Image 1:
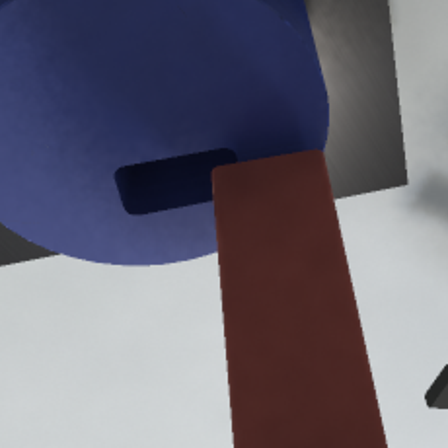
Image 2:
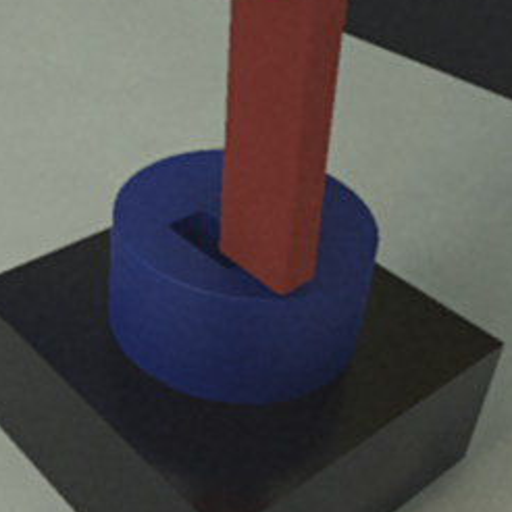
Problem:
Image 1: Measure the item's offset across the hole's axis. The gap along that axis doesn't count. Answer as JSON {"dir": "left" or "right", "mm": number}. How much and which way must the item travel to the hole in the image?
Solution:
{"dir": "left", "mm": 13.7}

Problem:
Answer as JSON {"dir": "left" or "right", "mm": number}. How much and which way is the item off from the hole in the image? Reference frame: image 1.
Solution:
{"dir": "right", "mm": 13.7}

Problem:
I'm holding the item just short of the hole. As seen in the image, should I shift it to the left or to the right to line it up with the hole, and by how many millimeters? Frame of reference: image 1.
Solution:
To the left, 13.7 mm

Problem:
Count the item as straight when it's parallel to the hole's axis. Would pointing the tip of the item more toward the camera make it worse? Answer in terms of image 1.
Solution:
Yes

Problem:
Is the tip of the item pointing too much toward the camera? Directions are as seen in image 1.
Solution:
Yes

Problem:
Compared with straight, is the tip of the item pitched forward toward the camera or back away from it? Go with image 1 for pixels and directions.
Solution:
The tip is pitched forward toward the camera.
